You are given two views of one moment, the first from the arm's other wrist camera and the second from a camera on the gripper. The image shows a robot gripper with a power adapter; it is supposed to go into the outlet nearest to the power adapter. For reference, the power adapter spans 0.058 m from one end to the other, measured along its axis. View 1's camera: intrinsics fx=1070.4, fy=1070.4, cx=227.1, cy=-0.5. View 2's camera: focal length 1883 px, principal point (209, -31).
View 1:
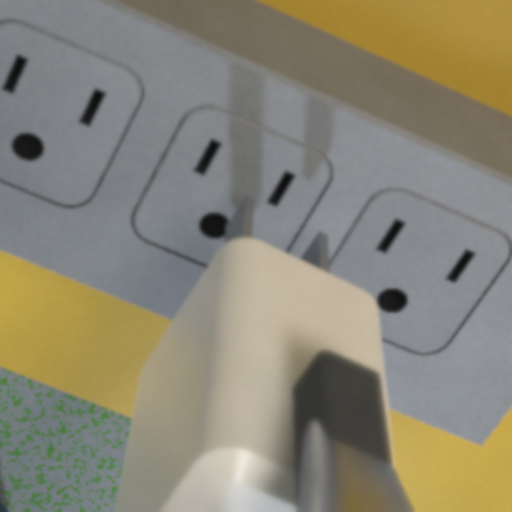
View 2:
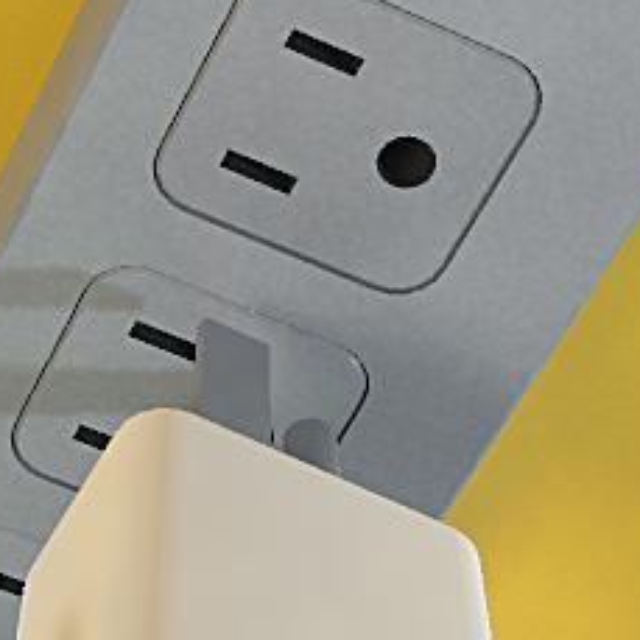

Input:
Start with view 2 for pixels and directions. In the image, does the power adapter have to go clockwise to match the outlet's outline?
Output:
No.

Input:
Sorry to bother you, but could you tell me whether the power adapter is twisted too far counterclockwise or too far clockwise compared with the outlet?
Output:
Clockwise

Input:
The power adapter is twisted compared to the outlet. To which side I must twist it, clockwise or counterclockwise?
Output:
Counterclockwise

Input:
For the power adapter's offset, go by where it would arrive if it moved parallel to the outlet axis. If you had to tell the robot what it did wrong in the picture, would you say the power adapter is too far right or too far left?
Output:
I'd say it's too far right.

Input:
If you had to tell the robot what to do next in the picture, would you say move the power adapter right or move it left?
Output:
I'd say move it left.

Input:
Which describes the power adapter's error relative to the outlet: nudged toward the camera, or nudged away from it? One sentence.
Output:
It's nudged toward the camera.

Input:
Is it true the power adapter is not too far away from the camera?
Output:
Yes

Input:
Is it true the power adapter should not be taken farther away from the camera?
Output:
No
